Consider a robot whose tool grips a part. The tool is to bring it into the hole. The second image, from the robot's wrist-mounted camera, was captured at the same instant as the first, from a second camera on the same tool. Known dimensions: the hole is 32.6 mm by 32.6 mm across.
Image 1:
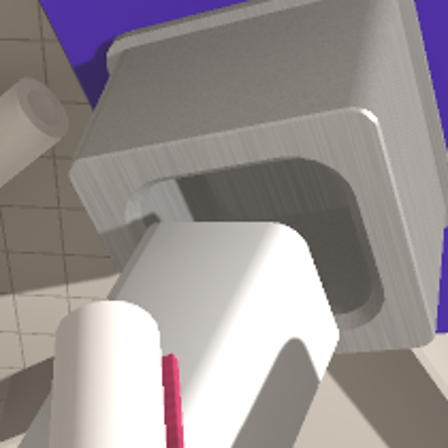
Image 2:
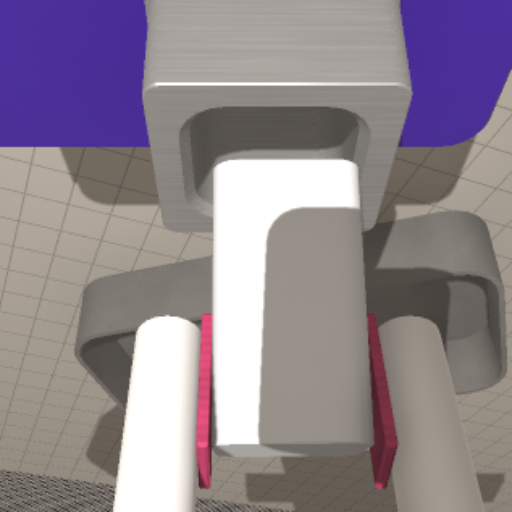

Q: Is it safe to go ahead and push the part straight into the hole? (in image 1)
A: Not yet. Swing the part's tail end 10° right and 6° toward the camera, pivoting on its tip. Shift the part 3 mm toward the camera. Then push it straight in.
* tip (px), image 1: [242, 285]
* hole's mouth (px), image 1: [254, 258]
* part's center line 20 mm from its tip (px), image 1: [193, 381]
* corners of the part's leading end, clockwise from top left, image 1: [137, 220], [299, 220], [346, 349], [196, 337]
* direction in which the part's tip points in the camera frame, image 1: [0.43, -0.75, 0.50]
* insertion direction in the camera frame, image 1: [0.26, -0.75, 0.61]
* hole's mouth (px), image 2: [272, 169]
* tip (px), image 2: [283, 189]
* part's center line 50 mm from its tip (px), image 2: [289, 442]
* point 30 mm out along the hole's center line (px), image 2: [276, 301]
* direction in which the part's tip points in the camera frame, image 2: [-0.01, -0.95, 0.30]
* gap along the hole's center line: 4 mm
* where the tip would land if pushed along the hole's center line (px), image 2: [282, 174]
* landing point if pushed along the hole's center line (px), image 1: [246, 269]
